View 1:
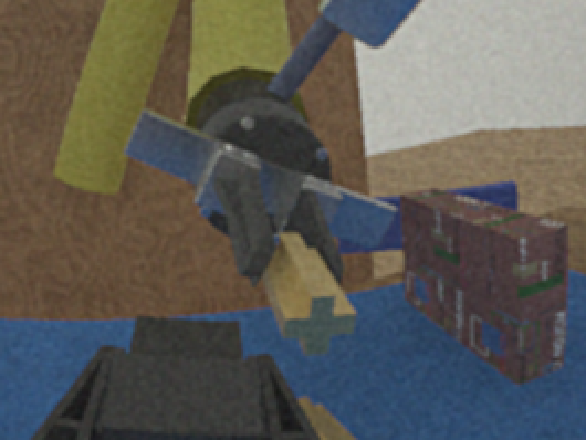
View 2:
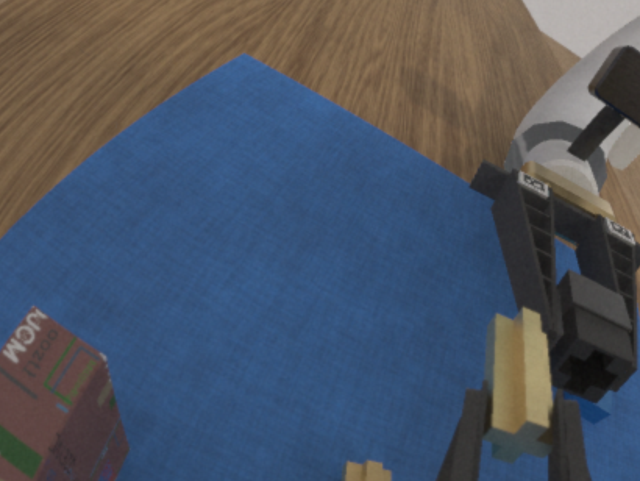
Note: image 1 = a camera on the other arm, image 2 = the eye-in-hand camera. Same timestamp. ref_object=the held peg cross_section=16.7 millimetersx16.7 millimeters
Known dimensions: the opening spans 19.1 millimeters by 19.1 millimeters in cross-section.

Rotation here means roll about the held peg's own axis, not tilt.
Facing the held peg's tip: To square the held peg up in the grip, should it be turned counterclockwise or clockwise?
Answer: clockwise
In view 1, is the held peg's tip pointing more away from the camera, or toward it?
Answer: toward
